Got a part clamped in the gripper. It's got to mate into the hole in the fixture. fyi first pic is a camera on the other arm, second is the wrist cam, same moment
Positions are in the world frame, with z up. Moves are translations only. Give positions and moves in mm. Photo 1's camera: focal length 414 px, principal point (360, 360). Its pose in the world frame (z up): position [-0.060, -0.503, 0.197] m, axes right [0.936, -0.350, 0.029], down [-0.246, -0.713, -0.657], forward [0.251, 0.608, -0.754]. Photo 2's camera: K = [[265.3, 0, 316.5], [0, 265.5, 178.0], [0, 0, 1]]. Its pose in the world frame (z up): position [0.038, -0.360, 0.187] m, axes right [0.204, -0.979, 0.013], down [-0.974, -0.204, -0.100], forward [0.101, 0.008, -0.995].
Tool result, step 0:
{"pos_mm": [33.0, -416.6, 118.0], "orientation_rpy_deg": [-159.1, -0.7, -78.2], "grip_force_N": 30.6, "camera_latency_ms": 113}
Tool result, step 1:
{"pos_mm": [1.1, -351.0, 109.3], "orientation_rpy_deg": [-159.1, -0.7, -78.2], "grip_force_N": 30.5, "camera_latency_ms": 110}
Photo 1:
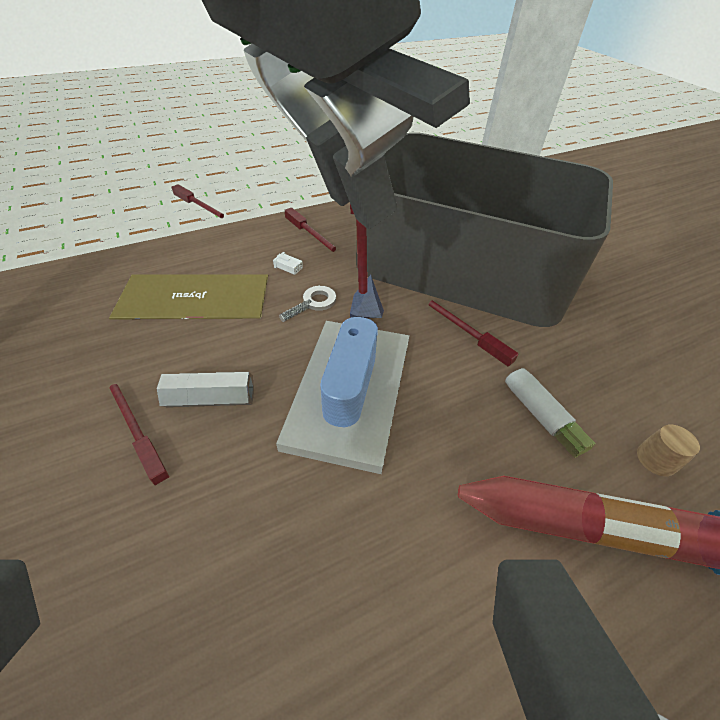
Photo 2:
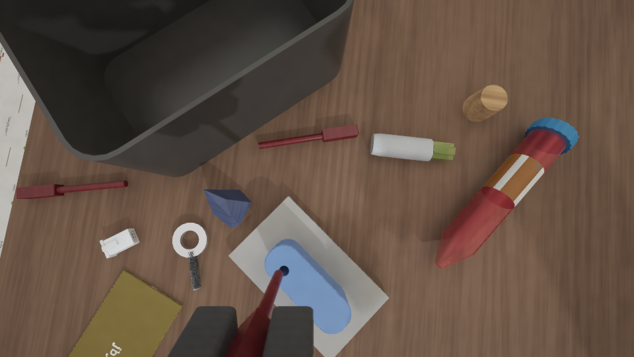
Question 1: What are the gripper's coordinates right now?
[1.1, -351.0, 109.3]

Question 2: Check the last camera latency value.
110 ms

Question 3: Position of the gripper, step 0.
[33.0, -416.6, 118.0]

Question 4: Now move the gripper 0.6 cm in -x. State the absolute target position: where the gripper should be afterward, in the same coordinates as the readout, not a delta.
[-4.9, -351.0, 109.3]

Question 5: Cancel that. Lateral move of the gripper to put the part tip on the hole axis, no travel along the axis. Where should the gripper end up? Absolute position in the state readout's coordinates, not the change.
[-3.8, -351.5, 109.3]
